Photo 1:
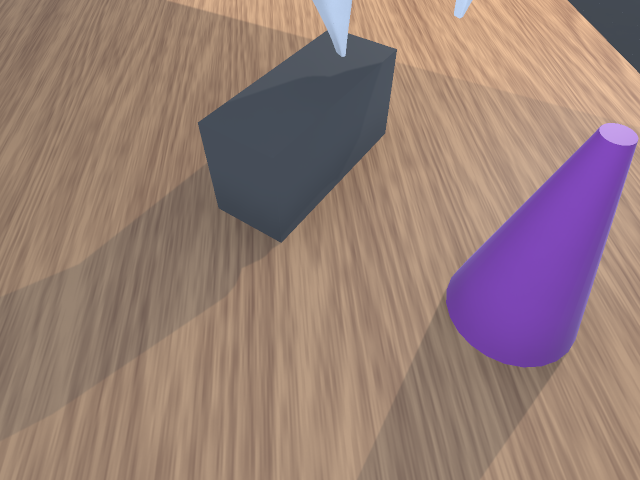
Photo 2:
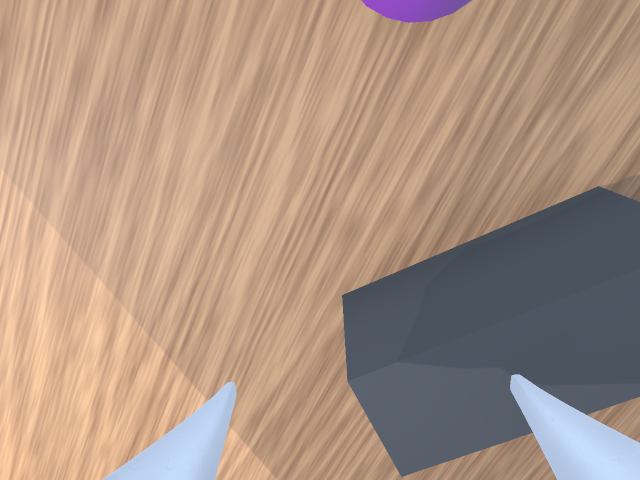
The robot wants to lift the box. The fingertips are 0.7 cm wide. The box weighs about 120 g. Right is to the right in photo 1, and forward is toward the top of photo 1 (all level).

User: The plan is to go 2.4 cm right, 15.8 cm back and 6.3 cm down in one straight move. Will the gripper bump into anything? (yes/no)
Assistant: yes
